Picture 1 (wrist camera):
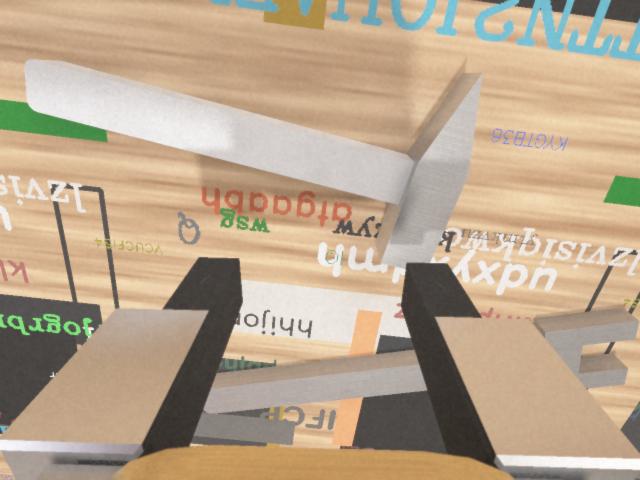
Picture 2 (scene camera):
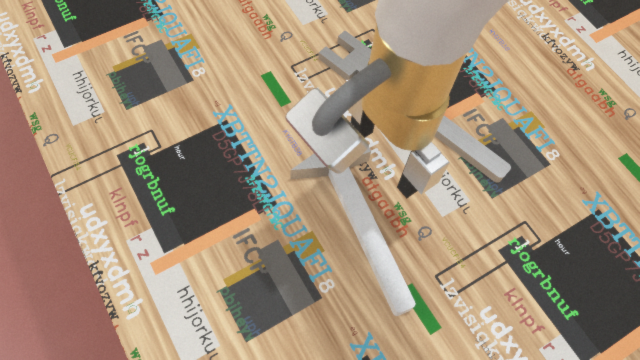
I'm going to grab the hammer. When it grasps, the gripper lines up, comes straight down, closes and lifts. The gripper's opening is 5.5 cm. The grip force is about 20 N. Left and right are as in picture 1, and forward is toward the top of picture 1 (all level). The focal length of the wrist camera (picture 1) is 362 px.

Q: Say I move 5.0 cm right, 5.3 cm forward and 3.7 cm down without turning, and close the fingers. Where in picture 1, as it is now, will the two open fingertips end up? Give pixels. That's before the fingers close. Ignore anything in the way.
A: (384, 105) and (532, 108)

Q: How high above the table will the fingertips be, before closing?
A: 1.6 cm

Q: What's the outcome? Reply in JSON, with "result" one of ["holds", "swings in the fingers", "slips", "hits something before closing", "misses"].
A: {"result": "holds"}
